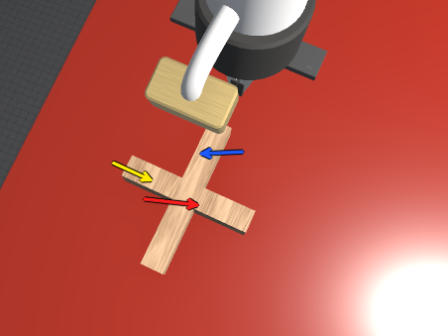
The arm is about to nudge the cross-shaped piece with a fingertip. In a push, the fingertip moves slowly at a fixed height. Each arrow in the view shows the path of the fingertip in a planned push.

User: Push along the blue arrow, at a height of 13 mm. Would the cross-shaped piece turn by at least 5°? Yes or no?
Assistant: Yes

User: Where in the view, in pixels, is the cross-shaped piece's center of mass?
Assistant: (188, 195)

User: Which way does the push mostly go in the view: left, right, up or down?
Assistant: left

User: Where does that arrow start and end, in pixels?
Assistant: From (242, 151) to (202, 153)
